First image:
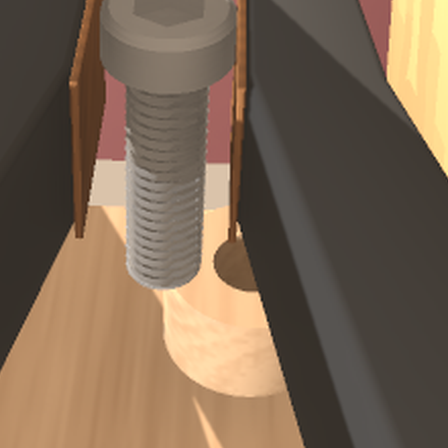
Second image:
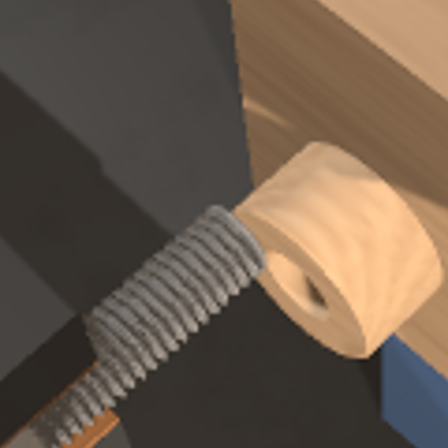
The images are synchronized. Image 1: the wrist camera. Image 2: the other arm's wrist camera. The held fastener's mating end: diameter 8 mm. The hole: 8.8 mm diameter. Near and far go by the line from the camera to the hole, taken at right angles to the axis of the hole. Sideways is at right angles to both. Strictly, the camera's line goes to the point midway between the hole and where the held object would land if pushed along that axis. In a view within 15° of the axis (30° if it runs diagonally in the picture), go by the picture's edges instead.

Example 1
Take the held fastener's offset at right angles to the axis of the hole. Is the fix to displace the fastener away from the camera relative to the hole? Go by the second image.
Yes
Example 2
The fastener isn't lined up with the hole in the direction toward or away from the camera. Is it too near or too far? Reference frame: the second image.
Too near
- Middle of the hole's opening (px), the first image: (253, 262)
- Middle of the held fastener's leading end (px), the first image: (164, 263)
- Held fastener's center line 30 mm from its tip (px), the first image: (168, 26)
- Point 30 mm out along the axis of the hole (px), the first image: (271, 35)
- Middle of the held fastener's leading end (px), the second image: (239, 236)
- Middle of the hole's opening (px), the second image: (297, 286)
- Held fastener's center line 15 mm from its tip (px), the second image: (119, 342)
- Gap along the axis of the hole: 3 mm
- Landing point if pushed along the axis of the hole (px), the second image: (264, 214)
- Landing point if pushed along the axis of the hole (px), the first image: (163, 285)
